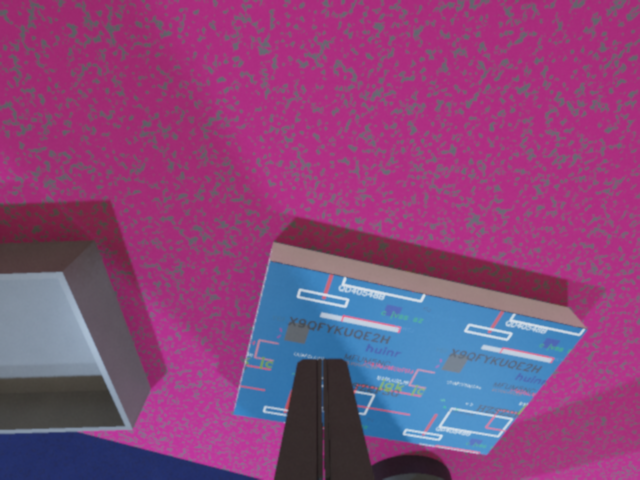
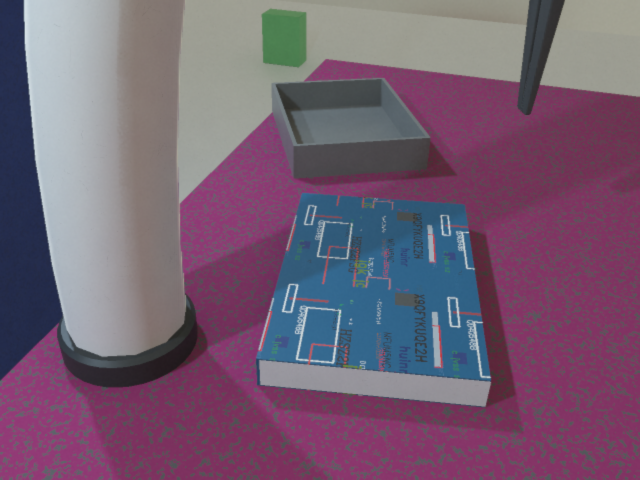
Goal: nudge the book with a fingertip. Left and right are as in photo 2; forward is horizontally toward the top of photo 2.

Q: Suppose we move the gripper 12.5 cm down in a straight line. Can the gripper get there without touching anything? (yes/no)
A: no
